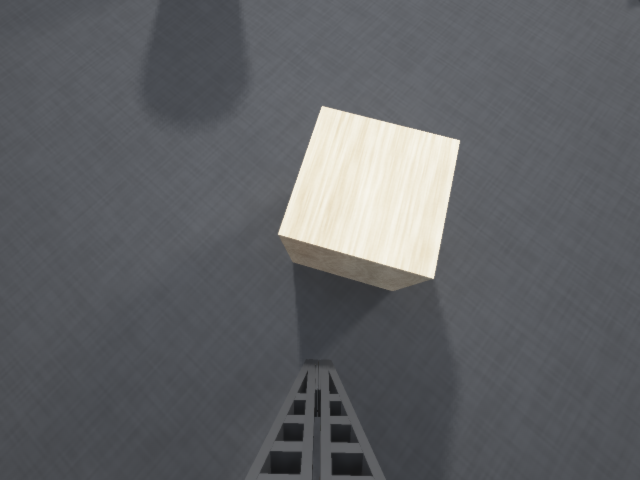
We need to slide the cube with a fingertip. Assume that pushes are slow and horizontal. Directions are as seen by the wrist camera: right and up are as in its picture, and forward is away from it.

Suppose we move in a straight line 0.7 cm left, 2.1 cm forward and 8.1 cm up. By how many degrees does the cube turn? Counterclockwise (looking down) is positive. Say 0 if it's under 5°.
-36

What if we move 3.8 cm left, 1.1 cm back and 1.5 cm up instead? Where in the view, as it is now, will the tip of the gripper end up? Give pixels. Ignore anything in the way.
(232, 350)

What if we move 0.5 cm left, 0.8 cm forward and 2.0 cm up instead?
(307, 325)
